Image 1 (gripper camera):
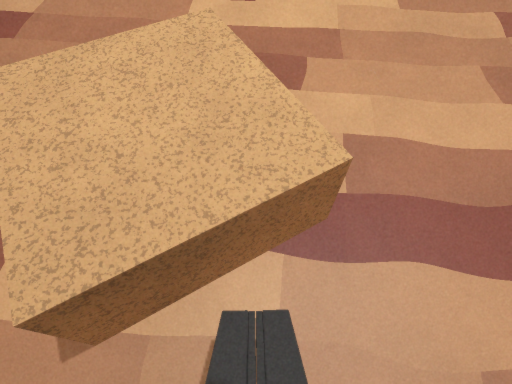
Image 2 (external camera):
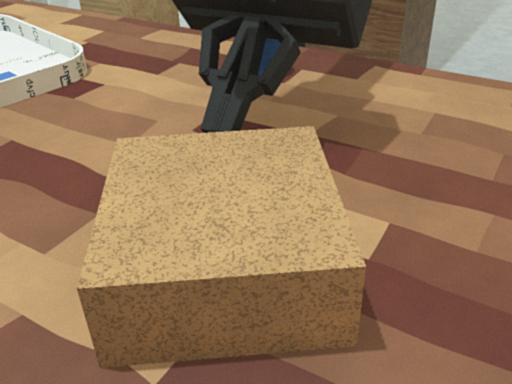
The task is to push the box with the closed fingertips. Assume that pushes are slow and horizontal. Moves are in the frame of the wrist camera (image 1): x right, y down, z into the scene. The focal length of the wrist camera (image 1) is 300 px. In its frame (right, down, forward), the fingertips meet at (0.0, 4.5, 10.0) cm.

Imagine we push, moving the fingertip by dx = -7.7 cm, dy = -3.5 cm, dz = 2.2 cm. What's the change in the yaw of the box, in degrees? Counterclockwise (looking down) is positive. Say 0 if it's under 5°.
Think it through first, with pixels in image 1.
The push goes from (255, 327) to (68, 217).
In image 1, it goes mostly left.
The center of mass is at (162, 148). Projected to the push's height, it's at (158, 140).
The push's line passes below the center of mass.
Pushing left, below the center of mass, turns it clockwise.
Answer: -31
